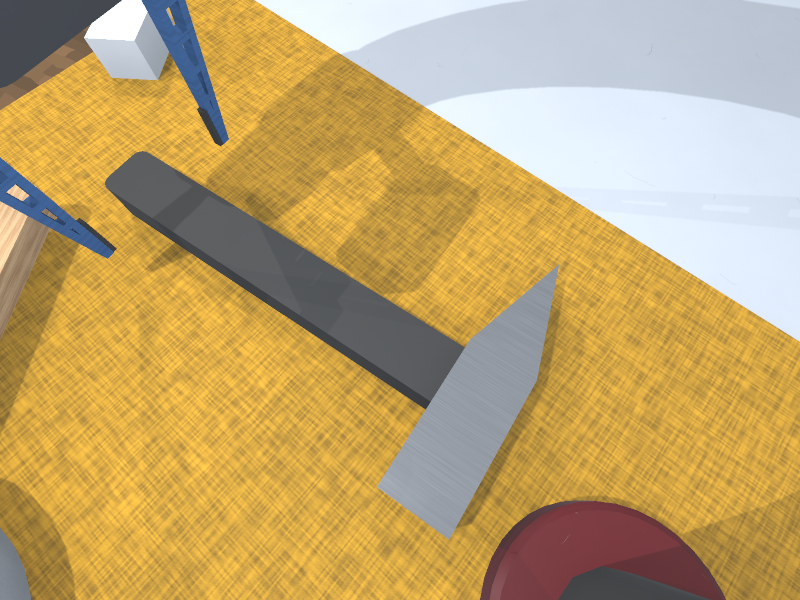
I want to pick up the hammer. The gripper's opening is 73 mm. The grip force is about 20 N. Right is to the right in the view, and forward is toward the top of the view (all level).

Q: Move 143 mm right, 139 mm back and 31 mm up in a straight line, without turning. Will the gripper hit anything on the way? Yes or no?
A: No
